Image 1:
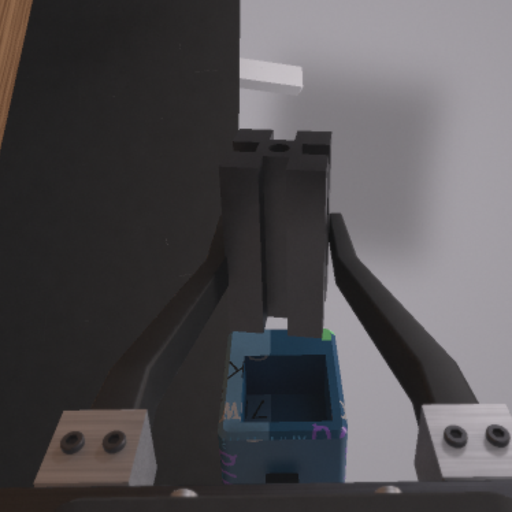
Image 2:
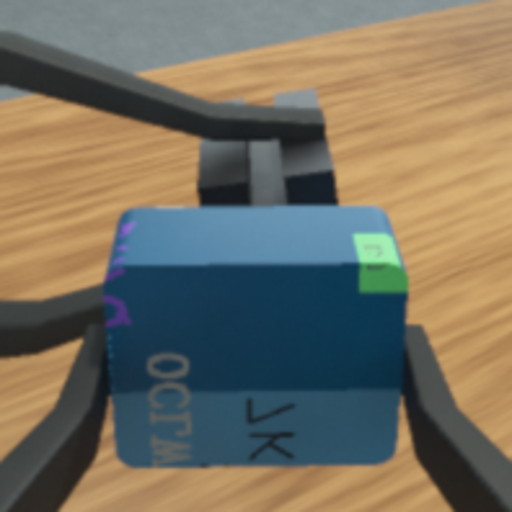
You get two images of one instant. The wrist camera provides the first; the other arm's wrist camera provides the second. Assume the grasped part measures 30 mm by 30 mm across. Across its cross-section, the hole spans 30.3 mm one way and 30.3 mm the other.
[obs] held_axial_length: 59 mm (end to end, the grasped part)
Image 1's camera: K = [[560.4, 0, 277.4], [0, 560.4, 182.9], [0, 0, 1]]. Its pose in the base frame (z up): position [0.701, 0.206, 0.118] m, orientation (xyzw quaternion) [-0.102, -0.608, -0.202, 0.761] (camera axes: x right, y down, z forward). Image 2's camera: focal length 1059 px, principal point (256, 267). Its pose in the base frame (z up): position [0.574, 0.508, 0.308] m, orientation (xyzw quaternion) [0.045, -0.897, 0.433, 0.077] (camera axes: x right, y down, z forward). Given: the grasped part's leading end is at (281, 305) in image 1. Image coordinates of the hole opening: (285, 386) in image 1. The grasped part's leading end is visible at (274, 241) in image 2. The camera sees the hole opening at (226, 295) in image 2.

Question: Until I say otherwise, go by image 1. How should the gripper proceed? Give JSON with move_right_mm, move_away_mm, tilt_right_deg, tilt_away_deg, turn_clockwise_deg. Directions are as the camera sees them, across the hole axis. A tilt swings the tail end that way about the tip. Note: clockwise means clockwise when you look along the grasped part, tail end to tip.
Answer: {"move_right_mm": 0.9, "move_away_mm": -10.6, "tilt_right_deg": 0, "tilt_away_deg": 0, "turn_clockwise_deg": -8}
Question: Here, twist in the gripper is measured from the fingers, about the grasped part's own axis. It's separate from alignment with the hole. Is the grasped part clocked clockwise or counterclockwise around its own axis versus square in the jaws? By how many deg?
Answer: 8.1 degrees clockwise
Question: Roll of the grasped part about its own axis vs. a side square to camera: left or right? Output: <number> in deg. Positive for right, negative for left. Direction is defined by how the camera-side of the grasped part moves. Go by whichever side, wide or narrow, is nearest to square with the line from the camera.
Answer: -8.1
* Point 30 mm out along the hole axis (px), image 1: (284, 318)
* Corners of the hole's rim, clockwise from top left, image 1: (244, 355), (325, 354), (332, 421), (239, 422)
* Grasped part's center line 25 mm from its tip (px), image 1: (280, 243)
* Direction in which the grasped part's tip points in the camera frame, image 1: [0.02, 0.90, 0.44]
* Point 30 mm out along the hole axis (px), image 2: (226, 232)
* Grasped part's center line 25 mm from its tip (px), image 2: (270, 197)
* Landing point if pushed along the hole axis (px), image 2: (279, 298)
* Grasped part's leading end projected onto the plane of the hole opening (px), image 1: (282, 364)
